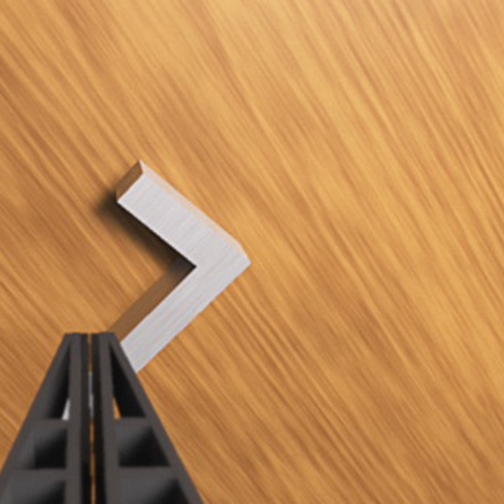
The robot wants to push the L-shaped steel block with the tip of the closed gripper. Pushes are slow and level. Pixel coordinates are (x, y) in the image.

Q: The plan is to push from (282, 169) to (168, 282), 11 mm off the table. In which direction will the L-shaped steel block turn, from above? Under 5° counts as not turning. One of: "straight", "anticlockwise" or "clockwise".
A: straight
